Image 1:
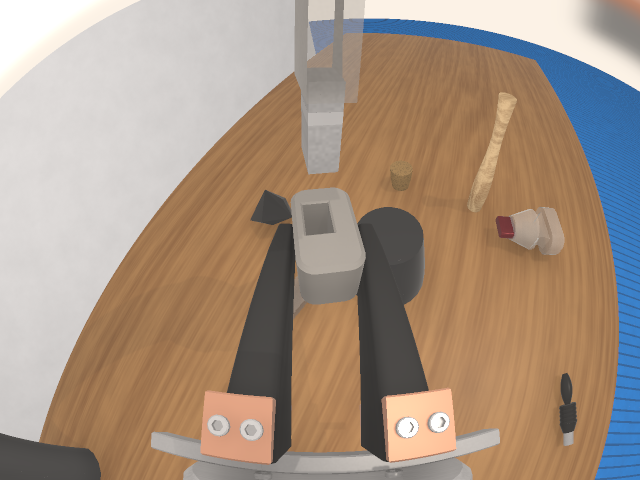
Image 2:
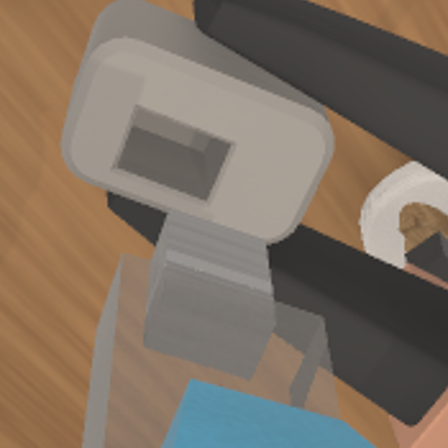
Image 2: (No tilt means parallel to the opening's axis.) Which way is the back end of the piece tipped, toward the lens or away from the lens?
Toward the lens

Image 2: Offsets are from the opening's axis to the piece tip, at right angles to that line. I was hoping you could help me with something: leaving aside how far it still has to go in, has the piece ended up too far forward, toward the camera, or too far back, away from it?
back

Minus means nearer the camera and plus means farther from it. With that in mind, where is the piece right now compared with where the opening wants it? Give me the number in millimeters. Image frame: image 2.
+1.9 mm

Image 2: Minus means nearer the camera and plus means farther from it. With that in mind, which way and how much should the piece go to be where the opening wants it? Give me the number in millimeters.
-1.9 mm

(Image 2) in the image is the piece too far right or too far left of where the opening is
too far right

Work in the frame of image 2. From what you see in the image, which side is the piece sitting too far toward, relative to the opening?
The right

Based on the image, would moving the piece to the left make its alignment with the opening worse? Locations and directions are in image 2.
No

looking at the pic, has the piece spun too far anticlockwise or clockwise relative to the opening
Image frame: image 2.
anticlockwise

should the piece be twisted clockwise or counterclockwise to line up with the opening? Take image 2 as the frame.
clockwise

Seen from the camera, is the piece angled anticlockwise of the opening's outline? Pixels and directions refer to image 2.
Yes
